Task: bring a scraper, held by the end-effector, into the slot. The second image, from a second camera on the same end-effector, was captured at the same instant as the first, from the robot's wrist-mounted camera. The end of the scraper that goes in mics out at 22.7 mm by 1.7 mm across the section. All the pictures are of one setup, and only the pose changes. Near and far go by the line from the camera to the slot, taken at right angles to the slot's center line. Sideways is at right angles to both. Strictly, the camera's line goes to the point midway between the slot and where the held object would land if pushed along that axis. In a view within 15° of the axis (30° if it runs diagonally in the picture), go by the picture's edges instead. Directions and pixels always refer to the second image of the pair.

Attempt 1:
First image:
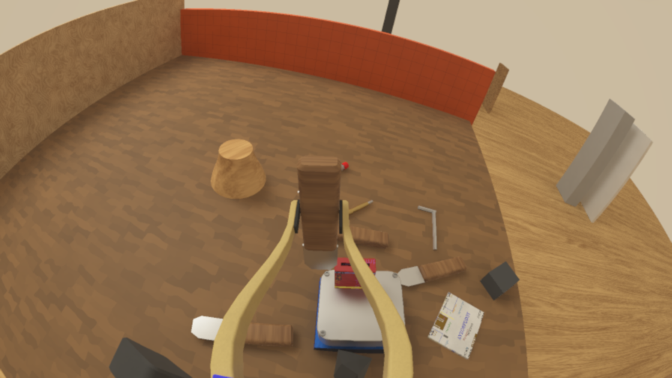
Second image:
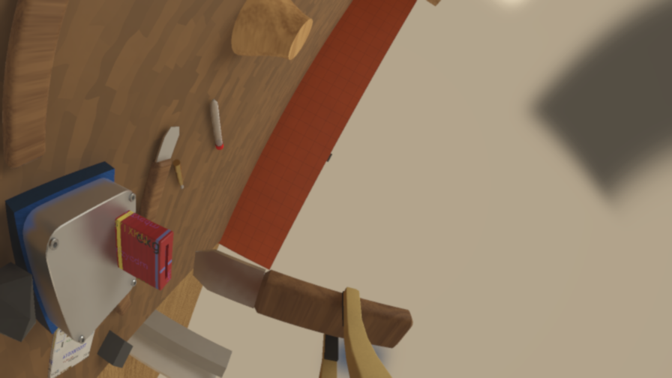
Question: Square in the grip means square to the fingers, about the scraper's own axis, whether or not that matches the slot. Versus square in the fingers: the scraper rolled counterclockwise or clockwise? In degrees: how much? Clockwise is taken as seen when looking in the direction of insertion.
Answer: 0 degrees
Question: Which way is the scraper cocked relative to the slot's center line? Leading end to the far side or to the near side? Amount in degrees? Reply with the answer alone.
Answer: 1 degree to the near side
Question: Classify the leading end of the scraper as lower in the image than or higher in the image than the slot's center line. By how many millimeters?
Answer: 5 mm higher
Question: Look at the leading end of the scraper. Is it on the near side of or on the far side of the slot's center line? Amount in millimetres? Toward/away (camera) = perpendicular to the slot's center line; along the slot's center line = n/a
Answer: 34 mm to the near side
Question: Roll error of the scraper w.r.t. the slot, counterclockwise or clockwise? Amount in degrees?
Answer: 2 degrees counterclockwise
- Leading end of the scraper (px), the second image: [194, 263]
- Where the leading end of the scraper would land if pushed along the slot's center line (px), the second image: [145, 240]

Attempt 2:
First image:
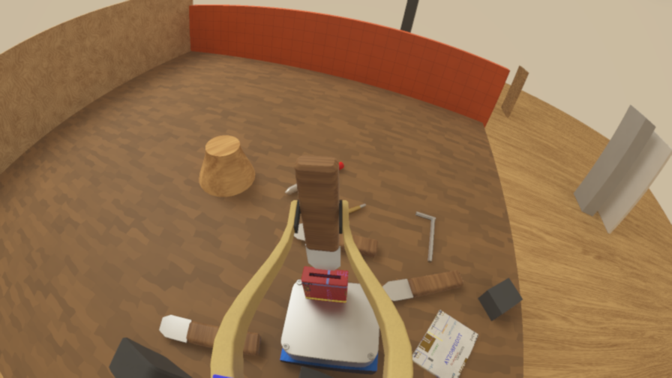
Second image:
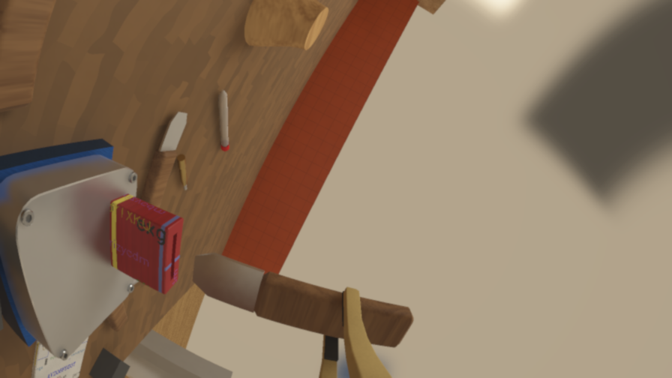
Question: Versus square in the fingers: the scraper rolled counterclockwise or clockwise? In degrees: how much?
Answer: 6 degrees clockwise
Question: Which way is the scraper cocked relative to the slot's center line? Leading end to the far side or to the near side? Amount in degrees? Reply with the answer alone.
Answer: 0 degrees
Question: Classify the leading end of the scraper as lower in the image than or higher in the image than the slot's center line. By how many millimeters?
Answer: 1 mm lower
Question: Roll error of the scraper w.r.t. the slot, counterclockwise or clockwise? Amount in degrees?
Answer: 0 degrees
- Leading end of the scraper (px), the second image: [193, 268]
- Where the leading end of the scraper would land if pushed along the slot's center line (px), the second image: [172, 259]

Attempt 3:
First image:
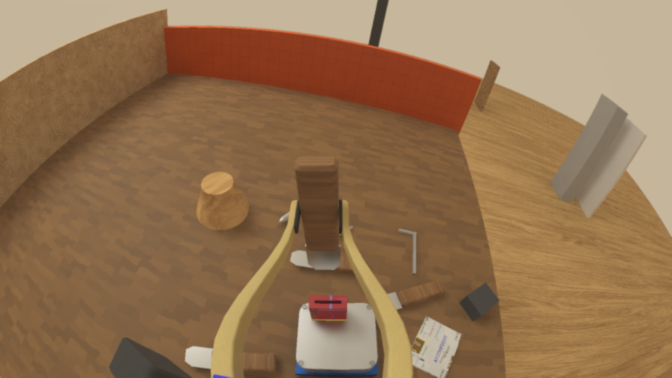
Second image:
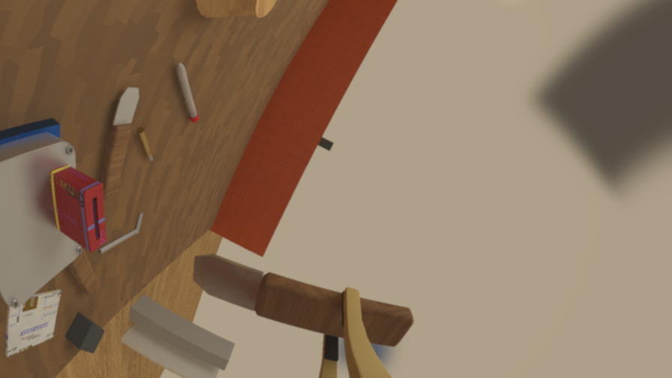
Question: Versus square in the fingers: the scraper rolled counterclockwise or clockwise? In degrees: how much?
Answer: 0 degrees
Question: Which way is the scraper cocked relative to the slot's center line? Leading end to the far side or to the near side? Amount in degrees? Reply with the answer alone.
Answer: 0 degrees
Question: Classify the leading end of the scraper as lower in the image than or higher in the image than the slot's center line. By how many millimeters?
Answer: 0 mm
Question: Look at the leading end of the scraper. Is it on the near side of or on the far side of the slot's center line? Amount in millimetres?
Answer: 0 mm
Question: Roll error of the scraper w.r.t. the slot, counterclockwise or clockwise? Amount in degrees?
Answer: 0 degrees
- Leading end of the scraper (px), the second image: [193, 268]
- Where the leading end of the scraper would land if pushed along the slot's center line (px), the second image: [96, 219]

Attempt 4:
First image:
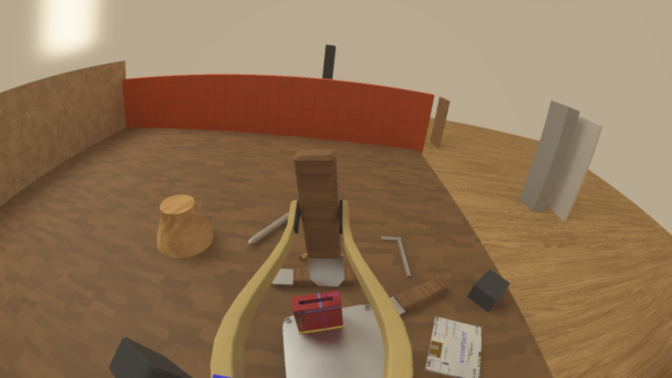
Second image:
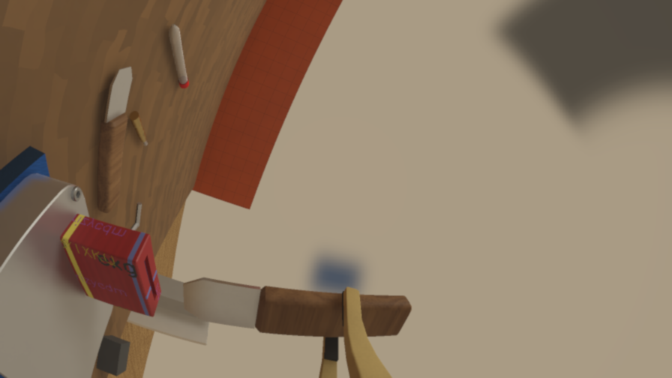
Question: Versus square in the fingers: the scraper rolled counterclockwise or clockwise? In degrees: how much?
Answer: 4 degrees clockwise
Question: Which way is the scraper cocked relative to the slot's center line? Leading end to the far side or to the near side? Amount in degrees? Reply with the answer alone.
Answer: 0 degrees
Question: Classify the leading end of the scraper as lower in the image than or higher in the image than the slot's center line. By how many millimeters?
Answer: 3 mm lower
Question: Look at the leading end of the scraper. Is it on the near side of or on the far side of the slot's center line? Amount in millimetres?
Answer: 10 mm to the far side
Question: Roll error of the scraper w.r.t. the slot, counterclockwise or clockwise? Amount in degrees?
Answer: 14 degrees clockwise
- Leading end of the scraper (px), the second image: [183, 296]
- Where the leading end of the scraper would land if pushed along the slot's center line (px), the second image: [156, 289]

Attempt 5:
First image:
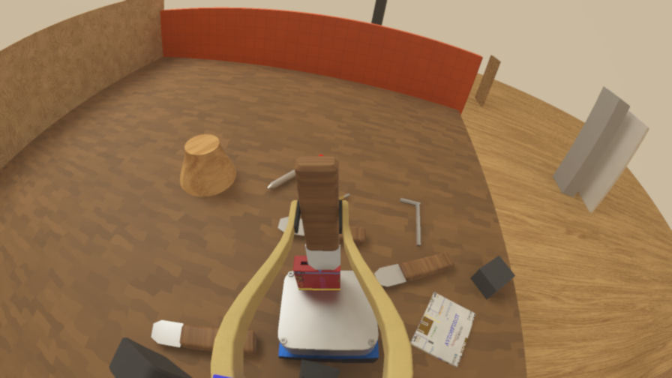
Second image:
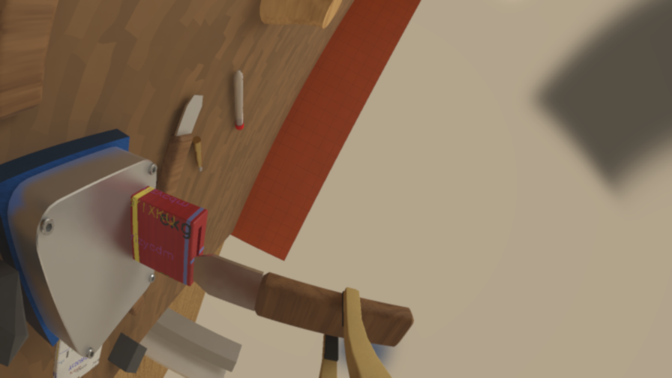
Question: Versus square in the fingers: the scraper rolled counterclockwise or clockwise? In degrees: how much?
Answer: 0 degrees
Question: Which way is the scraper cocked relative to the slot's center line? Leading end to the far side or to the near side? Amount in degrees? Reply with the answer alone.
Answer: 0 degrees
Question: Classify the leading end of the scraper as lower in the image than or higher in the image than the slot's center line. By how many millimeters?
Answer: 8 mm lower
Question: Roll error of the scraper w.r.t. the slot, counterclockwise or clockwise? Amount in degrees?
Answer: 0 degrees
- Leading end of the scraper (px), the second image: [193, 268]
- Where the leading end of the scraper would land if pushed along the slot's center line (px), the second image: [191, 267]
